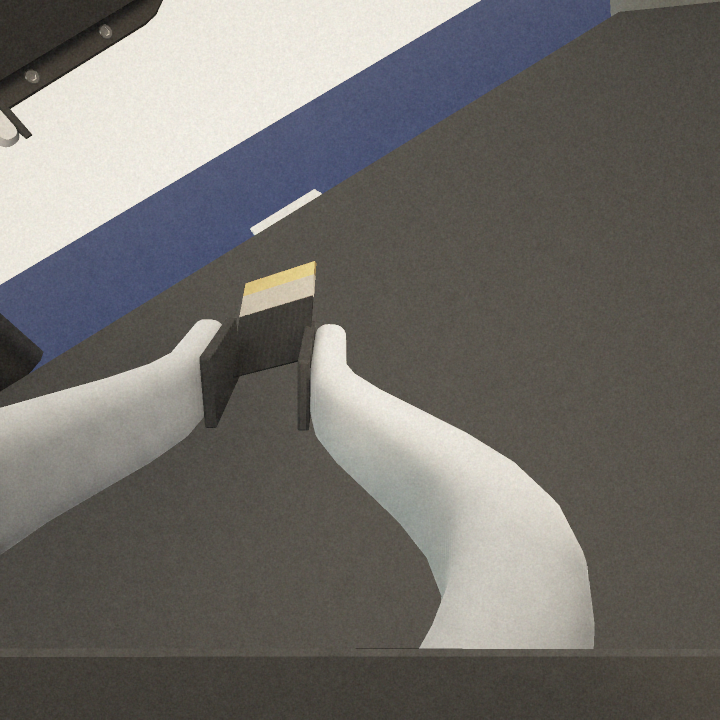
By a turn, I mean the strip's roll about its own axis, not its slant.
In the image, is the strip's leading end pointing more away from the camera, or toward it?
away

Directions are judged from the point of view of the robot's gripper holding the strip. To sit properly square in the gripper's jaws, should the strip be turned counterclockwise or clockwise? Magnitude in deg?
clockwise, 27°

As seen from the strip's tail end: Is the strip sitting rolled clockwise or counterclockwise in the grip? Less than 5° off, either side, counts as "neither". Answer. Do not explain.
counterclockwise

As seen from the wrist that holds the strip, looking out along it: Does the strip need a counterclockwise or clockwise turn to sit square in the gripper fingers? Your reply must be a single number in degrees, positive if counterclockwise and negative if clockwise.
-27
